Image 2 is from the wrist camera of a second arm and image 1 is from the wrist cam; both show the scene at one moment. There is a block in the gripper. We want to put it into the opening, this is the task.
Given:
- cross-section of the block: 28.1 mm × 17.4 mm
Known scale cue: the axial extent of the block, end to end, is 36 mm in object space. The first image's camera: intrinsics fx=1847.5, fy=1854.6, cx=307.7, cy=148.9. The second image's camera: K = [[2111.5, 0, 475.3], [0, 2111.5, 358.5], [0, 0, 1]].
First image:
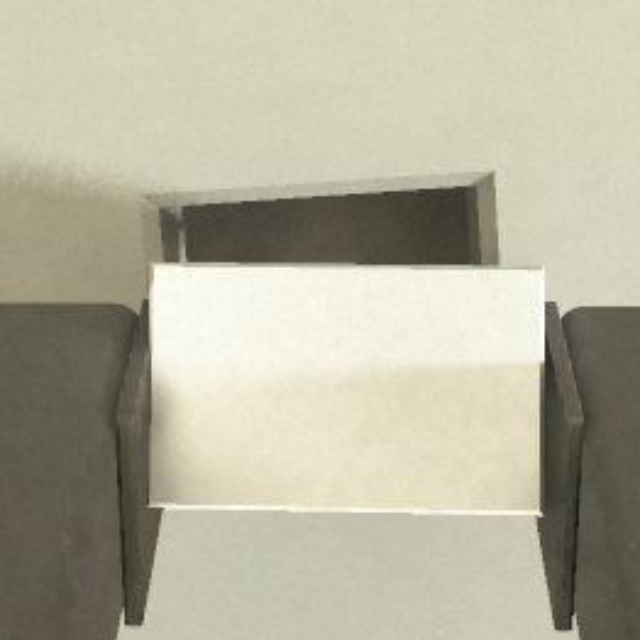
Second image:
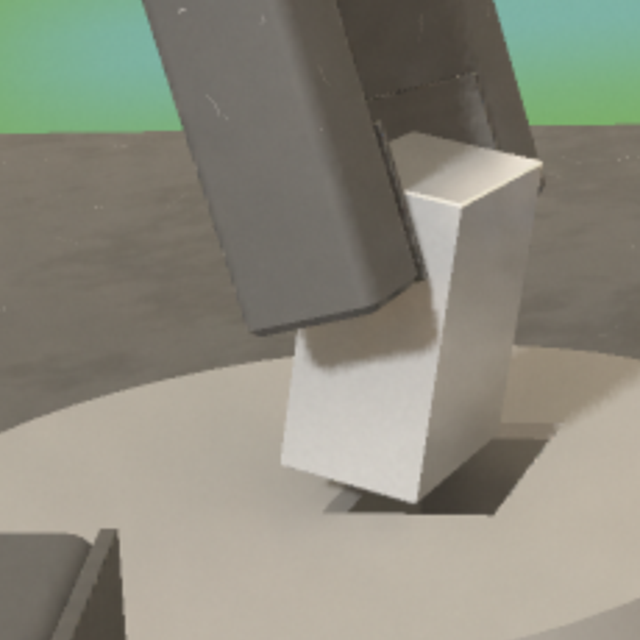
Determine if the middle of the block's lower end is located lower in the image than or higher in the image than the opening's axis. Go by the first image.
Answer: Lower

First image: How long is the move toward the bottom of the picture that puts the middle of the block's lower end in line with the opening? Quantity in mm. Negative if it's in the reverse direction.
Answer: -5

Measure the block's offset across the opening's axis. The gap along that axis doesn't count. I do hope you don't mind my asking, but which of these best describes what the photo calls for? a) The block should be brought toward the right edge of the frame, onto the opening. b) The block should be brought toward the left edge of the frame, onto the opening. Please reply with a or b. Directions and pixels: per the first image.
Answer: b

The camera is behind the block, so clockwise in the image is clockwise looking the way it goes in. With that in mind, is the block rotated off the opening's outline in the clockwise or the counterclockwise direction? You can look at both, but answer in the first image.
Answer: It's rotated off in the clockwise direction.

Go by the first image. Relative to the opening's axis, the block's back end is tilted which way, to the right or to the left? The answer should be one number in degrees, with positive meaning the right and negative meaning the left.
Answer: -3

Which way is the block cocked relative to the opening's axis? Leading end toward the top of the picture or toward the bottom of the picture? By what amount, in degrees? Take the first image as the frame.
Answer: 14° down

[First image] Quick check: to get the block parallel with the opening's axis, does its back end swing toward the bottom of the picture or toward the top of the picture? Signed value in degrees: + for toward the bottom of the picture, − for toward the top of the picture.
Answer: +14

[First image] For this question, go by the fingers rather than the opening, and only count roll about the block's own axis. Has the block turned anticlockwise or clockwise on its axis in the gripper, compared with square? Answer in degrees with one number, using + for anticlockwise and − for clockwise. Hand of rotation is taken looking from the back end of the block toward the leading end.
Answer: 0
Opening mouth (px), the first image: [324, 298]
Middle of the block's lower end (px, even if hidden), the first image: [364, 366]
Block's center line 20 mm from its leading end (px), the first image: [354, 376]
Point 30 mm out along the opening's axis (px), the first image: [318, 396]
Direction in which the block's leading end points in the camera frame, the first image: [0.07, 0.07, 0.99]
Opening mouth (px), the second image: [447, 466]
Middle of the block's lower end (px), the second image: [393, 450]
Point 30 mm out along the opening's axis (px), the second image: [423, 229]
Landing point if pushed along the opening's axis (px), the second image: [396, 474]
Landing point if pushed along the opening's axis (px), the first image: [364, 356]

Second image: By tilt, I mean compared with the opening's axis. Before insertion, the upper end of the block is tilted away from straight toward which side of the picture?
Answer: Right
